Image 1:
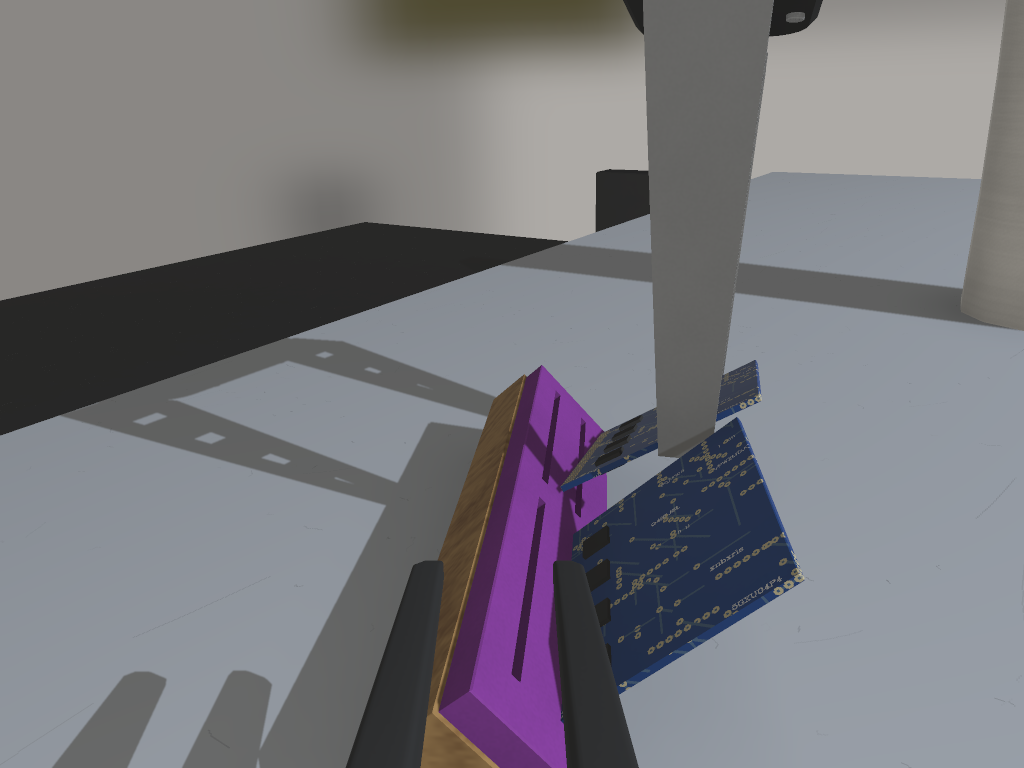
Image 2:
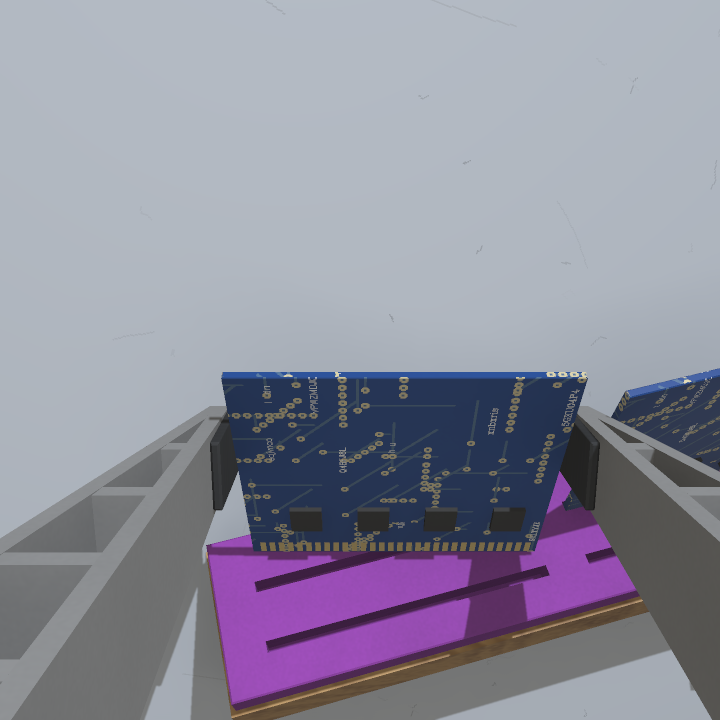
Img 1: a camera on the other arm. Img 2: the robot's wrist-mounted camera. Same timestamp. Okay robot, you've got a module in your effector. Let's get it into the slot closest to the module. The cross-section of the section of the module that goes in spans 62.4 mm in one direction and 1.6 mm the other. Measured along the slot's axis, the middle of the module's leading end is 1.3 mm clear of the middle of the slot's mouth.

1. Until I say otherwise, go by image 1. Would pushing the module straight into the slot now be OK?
Not yet. Swing the module's rear end 11 degrees up in the image, pivoting on its leading end. Roll it 15 degrees counterclockwise, as seen from its rear end. Then push it straight in.
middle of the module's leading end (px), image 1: (584, 459)
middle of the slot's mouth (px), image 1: (580, 461)
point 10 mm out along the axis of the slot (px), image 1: (606, 442)
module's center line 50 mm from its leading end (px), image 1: (738, 386)
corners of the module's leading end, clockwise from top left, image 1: (600, 434), (602, 438), (563, 491), (560, 485)
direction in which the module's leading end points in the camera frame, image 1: [-0.84, 0.44, 0.33]
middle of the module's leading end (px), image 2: (393, 548)
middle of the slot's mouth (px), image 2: (394, 550)
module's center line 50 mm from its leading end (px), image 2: (403, 397)
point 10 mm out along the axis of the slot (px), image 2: (395, 534)
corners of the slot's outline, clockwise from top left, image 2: (255, 581), (522, 512), (526, 521), (257, 592)
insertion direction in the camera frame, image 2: [0.00, 0.56, 0.83]
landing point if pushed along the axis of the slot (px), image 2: (393, 550)
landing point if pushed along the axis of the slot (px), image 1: (580, 461)

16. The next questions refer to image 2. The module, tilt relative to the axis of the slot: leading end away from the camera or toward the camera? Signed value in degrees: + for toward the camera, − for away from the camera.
11

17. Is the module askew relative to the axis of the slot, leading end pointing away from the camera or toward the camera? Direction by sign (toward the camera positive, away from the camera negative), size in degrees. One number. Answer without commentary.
11
